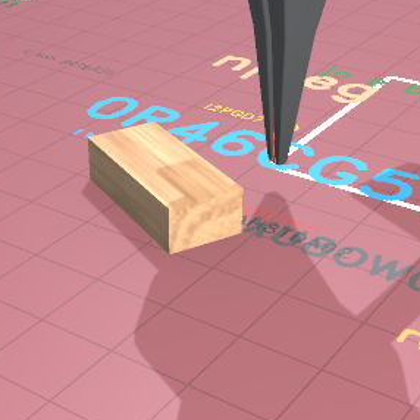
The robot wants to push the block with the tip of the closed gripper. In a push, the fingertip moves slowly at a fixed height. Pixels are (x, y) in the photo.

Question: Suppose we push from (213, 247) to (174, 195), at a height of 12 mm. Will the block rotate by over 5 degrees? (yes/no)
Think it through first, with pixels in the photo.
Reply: In the photo, it goes mostly up.
The center of mass is at (161, 183). Projected to the push's height, it's at (161, 178).
The push's line passes through the center of mass.
Pushing up, through the center of mass, slides it with almost no turn.
Answer: no
